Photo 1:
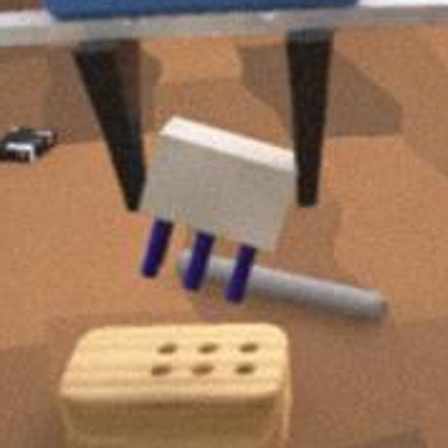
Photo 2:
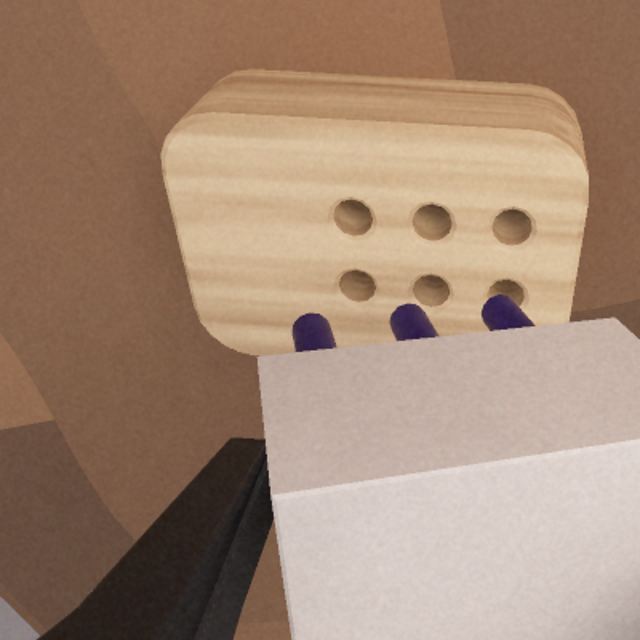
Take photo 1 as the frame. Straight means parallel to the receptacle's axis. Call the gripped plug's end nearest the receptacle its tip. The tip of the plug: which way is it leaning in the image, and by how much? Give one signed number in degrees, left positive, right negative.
21°
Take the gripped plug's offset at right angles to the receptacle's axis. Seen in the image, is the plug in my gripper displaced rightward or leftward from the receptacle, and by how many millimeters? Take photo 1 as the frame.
Leftward, 0.7 mm
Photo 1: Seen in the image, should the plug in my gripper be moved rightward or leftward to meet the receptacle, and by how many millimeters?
Rightward, 0.7 mm
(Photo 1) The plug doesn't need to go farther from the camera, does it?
Yes, it does.
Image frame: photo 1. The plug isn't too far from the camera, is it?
No, it isn't.
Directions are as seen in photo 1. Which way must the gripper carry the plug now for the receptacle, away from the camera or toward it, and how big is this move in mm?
Away from the camera, 0.7 mm.
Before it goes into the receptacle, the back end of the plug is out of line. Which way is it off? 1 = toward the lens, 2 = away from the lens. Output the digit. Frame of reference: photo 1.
2
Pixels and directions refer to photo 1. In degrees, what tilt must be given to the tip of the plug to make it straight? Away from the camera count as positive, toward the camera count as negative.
+7°
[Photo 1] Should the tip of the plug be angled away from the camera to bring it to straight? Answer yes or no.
yes
